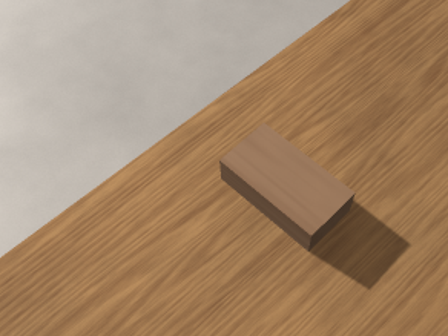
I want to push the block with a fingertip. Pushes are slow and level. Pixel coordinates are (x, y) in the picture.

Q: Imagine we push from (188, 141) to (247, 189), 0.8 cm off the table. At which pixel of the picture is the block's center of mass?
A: (285, 185)

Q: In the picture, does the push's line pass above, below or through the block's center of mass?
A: Below it

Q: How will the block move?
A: It slides, and turns counterclockwise by about 20° (seen from above).
